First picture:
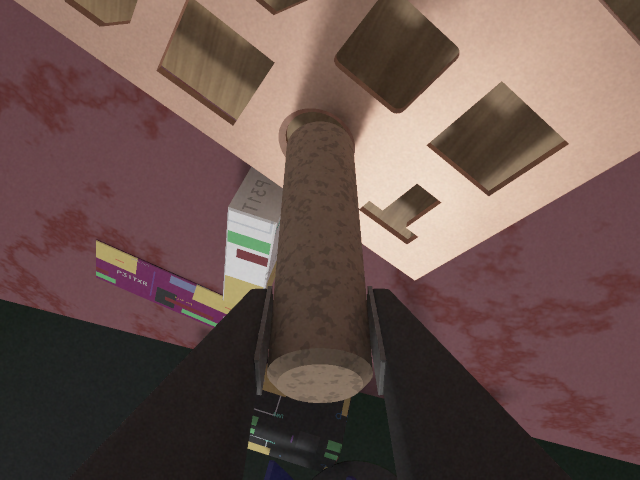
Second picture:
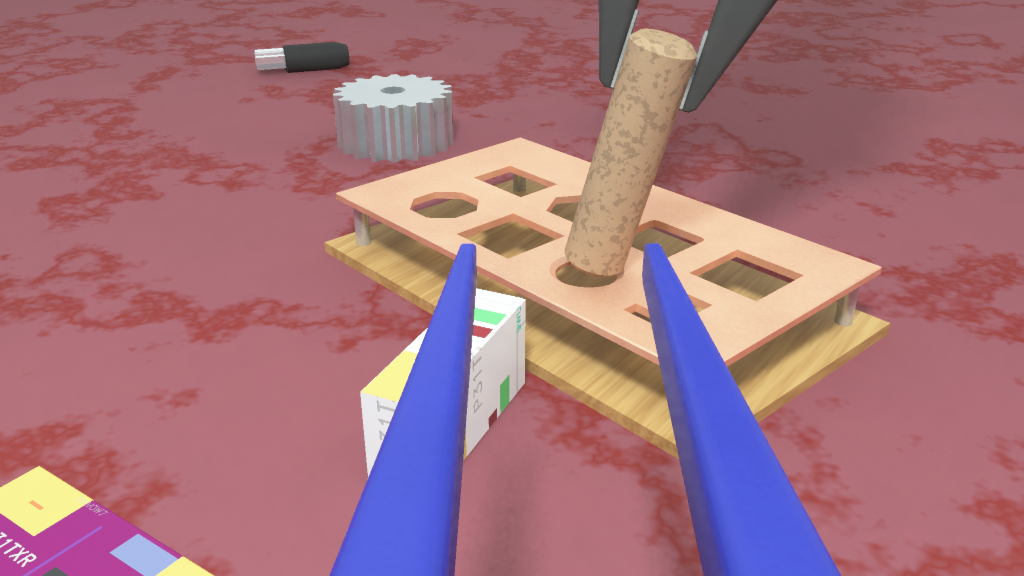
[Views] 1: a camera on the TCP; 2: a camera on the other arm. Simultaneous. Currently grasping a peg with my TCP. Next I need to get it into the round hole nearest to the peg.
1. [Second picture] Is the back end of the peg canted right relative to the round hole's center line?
yes

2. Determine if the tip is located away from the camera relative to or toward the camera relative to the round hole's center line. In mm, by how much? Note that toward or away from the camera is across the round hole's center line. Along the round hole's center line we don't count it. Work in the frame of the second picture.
away, 0.5 mm

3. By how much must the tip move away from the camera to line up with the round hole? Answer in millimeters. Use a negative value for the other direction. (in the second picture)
-0.5

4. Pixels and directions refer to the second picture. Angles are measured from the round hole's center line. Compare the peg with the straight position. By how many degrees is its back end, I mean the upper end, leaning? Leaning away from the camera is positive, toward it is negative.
-2°

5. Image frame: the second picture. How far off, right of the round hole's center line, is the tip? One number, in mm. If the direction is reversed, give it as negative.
1.5

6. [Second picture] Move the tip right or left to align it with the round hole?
left

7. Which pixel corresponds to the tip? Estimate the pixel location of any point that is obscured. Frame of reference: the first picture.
[319, 146]

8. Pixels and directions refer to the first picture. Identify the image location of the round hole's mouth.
[316, 144]

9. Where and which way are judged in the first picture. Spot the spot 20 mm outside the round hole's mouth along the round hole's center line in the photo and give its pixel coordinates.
[294, 193]

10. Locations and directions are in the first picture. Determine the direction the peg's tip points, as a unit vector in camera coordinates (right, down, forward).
[0.00, -0.73, 0.68]

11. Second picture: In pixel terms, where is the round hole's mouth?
[586, 269]

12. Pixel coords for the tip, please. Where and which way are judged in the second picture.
[592, 263]

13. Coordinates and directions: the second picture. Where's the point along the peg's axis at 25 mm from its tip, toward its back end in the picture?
[619, 182]

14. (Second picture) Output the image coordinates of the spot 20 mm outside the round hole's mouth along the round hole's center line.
[589, 201]

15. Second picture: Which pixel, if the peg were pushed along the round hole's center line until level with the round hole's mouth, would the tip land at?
[592, 269]

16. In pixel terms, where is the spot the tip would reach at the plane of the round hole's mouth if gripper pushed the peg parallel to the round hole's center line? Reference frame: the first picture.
[321, 143]

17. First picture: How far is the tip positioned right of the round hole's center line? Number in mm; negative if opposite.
1.1
